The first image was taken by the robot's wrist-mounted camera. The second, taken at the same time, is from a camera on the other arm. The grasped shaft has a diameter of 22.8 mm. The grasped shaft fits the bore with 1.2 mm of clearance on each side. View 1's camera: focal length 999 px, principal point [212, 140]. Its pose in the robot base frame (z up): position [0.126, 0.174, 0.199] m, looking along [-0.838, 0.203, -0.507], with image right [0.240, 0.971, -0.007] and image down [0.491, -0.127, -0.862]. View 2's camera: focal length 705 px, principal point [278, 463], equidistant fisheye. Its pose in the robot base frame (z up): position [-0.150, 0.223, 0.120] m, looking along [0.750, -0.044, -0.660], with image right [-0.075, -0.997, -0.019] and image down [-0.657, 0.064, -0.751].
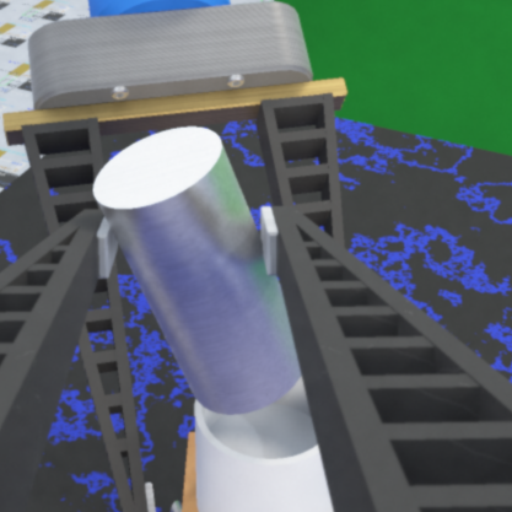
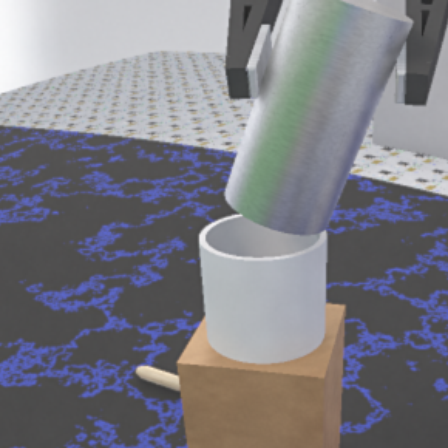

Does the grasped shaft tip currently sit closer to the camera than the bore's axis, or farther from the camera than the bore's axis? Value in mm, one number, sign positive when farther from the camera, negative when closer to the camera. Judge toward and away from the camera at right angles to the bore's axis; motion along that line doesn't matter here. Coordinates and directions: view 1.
+2
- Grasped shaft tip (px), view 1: [248, 367]
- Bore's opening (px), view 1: [268, 407]
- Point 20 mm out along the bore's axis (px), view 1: [270, 325]
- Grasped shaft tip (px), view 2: [276, 207]
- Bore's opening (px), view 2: [262, 234]
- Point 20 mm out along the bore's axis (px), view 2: [259, 147]
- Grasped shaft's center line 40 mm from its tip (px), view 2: [343, 32]
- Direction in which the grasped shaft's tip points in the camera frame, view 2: [-0.31, 0.66, 0.68]
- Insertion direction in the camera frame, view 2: [0.02, 0.75, 0.66]
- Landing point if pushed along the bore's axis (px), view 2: [277, 239]
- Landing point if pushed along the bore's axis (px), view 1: [248, 397]
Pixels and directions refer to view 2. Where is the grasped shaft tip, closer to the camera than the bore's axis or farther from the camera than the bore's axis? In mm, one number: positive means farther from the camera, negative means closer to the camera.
-3
